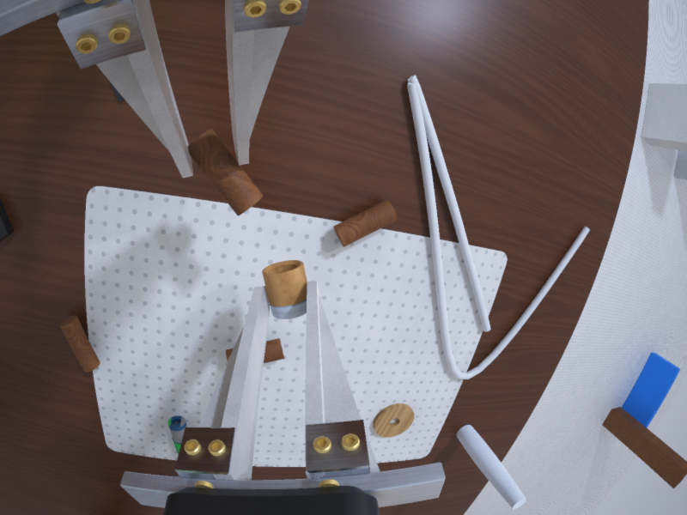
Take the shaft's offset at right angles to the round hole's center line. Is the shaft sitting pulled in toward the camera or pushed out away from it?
Pulled in toward the camera, 5 mm.
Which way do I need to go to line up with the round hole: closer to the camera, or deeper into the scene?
Deeper into the scene.
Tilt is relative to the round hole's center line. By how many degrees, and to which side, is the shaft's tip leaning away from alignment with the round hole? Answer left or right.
26.6 degrees, right
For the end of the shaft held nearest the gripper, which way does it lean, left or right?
left
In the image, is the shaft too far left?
Yes
